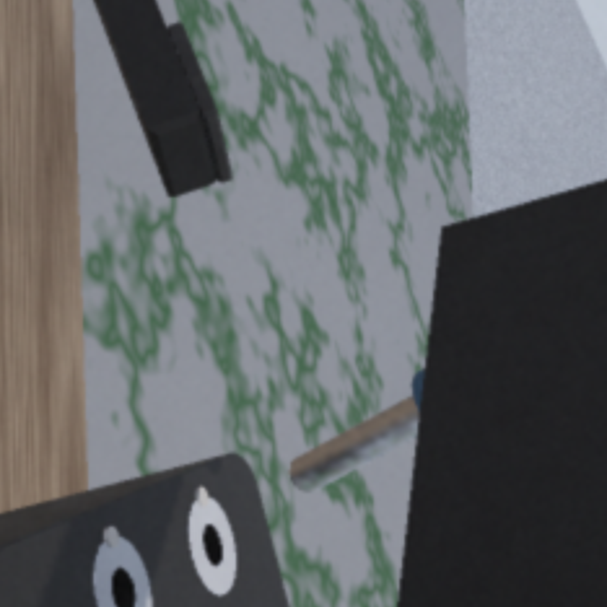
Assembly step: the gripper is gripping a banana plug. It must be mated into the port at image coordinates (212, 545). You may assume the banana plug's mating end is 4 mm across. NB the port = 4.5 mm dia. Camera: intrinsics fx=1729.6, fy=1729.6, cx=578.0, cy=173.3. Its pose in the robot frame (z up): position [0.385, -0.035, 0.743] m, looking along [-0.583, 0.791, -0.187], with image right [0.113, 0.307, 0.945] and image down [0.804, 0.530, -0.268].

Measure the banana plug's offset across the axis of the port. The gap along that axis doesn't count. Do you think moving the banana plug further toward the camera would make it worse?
No
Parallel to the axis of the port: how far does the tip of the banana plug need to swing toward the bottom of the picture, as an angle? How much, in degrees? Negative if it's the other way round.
-12
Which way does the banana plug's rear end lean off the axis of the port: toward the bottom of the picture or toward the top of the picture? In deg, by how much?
Up, 12°
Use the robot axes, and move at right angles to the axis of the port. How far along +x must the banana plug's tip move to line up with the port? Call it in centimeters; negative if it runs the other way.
0.6
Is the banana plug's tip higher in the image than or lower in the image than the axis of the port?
Higher
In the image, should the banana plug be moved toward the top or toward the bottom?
Bottom
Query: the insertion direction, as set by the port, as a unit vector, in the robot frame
[0.00, 0.00, -1.00]
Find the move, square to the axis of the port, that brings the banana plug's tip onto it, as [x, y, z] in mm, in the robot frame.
[6.2, -2.1, 0.0]
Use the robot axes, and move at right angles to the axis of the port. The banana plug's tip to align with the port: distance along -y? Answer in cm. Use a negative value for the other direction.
0.2
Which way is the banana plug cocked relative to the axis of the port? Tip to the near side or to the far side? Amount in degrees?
Far side, 11°
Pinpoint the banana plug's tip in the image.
[298, 478]
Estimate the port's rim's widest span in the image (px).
44 px
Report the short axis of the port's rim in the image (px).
19 px
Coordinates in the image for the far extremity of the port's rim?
[221, 542]
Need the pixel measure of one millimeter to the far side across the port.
4.3
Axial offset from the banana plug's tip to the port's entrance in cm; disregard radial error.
0.9 cm
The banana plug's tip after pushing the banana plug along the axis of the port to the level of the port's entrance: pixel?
[222, 497]
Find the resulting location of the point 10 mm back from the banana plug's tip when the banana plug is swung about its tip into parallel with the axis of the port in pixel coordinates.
[386, 455]
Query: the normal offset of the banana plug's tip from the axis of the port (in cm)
0.7 cm
